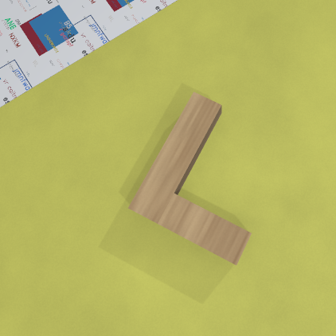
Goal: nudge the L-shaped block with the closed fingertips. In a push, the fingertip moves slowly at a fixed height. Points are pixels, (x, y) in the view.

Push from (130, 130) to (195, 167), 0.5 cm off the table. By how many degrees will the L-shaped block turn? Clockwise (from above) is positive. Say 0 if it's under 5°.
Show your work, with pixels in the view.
In the view, it goes mostly right.
The center of mass is at (188, 183).
The push's line passes above the center of mass.
Pushing right, above the center of mass, turns it clockwise.
Answer: 14
